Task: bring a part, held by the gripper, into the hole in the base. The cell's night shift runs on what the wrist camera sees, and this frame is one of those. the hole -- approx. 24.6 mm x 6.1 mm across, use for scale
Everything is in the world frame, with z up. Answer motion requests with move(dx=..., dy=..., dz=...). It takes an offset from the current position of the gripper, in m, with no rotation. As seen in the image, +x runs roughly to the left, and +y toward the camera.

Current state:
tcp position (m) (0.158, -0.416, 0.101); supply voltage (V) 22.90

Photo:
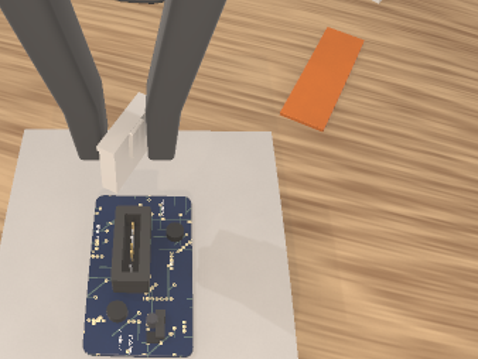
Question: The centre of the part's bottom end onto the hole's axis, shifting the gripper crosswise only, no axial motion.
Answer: move(dx=0.000, dy=0.013, dz=0.000)
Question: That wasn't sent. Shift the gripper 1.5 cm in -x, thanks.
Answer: move(dx=-0.015, dy=0.000, dz=0.000)
